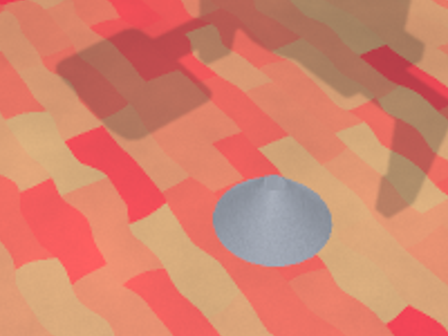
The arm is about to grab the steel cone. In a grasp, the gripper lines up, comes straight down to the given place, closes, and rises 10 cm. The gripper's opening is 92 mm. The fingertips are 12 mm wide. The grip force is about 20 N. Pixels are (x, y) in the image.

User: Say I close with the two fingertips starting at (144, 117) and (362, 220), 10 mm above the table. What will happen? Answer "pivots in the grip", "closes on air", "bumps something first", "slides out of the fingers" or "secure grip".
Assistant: slides out of the fingers
